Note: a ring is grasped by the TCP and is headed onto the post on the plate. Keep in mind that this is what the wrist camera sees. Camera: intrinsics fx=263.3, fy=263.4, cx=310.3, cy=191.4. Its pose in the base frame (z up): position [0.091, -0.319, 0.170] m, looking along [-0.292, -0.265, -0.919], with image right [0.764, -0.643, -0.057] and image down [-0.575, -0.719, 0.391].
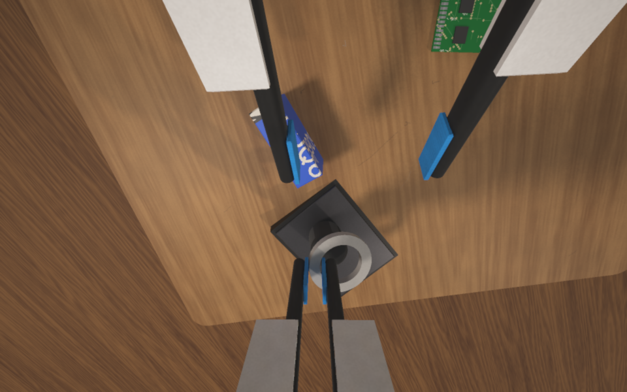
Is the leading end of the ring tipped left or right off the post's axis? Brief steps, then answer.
Leading end at (338, 260)
10 mm back along its center line: (343, 270)
If it were straight, that would be at (342, 270)
The difference has a component of 1.9 px right
At about 1.83 px/mm, that's 1.9 / 1.83 = 1.0 mm
Its back end leans asin(1.0 / 10) = 6° that way, so its leading end points left
So: left
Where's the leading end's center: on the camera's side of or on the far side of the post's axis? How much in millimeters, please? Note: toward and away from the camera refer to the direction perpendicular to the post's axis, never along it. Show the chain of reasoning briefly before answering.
Leading end at (338, 260), post at (329, 252)
Gap along the axis ≈ 12.3 mm
Pushed straight on, it lands at (335, 249)
Its miss has a component of 1.1 px towards the camera
Scale that way ≈ 1.41 px/mm
Offset = 1.1 / 1.41 = 0.8 mm
So: camera's side, 0.8 mm
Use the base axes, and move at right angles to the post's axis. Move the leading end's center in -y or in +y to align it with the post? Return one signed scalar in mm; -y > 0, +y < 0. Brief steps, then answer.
Move right ≈ -3.8 mm, along [0.90, -0.40, -0.16]
Move away from the camera ≈ 0.8 mm, along [-0.39, -0.92, 0.07]
y: -3.8 × -0.4 + 0.8 × -0.92 = 0.8 mm
So: -0.8
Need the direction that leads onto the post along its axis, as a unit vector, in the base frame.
[-0.17, 0.00, -0.99]
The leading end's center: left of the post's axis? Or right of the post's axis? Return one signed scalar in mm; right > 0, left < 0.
3.8
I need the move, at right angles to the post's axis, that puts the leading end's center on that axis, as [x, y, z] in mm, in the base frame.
[-3.7, 0.8, 0.6]
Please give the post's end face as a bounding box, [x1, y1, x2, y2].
[314, 238, 345, 266]
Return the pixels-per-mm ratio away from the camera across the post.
1.4
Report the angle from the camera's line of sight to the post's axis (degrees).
31°
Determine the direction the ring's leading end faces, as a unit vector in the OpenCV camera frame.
[-0.18, -0.28, 0.94]
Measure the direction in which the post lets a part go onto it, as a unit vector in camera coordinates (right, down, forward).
[-0.08, -0.29, 0.95]
